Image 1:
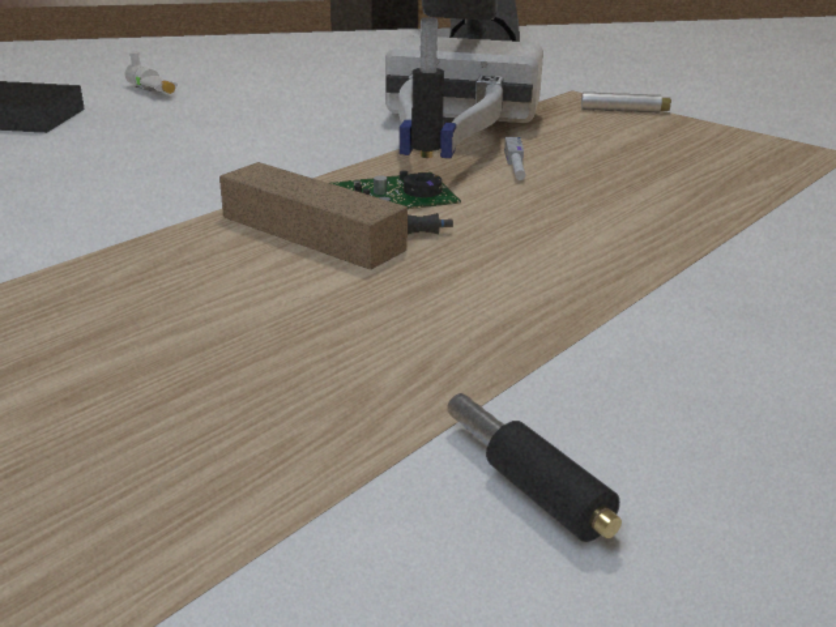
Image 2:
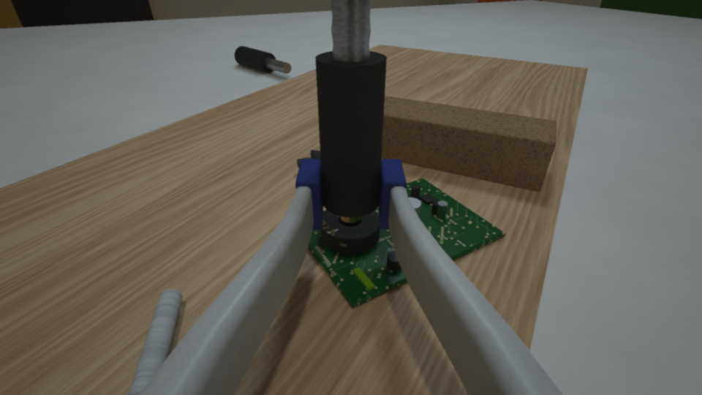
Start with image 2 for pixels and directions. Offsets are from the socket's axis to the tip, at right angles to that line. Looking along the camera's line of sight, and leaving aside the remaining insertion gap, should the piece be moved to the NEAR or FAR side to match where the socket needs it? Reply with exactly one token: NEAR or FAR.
FAR
